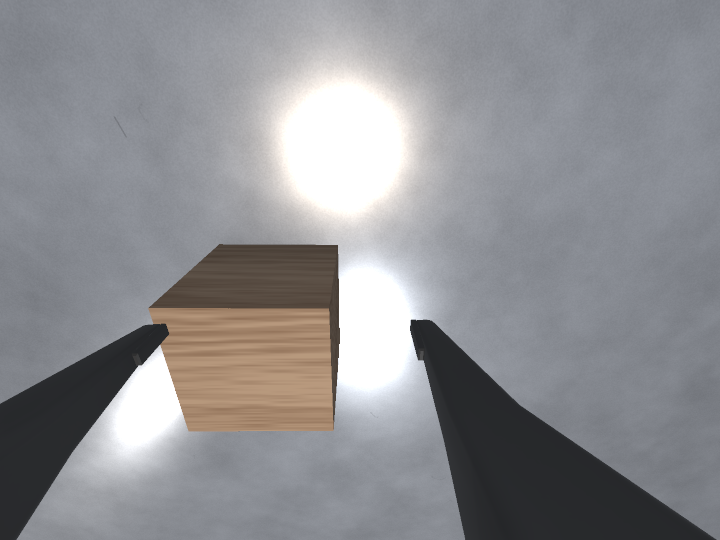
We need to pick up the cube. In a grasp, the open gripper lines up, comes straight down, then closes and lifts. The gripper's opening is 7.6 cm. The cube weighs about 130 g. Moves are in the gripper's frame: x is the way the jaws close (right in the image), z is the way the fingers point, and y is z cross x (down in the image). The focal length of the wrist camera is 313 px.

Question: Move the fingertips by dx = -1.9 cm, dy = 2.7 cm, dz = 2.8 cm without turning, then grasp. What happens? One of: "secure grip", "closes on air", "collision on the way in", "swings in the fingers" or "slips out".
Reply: secure grip

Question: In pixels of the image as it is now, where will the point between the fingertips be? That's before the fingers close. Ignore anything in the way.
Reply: (265, 340)

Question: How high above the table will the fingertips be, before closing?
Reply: 3.8 cm

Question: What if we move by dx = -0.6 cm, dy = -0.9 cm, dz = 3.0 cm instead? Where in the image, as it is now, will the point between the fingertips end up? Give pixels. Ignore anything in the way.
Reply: (285, 263)

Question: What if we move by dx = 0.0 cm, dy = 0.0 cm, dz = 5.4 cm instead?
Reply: (311, 258)
